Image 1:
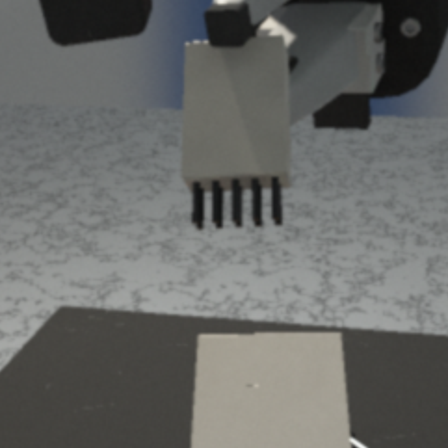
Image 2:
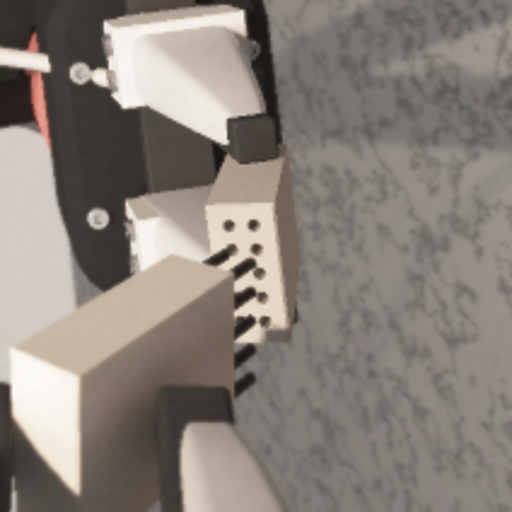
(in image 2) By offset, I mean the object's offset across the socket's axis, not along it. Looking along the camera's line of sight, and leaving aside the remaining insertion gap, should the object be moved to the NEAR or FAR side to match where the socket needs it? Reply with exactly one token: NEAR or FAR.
FAR
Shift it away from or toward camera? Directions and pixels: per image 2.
Away
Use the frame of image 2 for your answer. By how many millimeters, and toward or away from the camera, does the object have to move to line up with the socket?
5.7 mm away from the camera.
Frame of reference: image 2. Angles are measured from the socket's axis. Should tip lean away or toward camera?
away
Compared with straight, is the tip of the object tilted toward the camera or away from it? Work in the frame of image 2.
The tip is tilted 9° toward the camera.
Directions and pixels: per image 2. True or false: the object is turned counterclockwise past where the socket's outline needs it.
False
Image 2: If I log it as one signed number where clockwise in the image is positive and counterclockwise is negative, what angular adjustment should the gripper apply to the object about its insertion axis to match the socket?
-8°
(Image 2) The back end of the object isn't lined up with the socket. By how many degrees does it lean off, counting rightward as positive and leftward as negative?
-23°
